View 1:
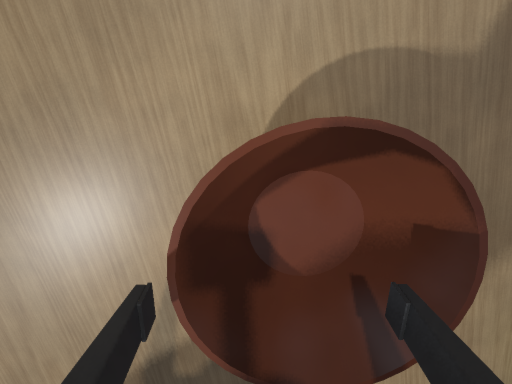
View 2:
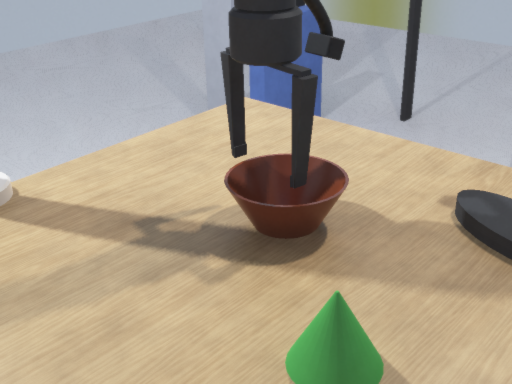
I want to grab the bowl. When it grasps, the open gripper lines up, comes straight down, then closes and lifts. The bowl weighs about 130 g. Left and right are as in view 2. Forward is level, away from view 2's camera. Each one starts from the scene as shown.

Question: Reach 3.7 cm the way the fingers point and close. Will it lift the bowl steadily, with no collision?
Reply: No.

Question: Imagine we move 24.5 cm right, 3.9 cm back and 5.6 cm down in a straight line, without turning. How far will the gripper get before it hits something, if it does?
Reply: About 1.5 cm

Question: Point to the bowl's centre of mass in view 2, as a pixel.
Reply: (286, 202)
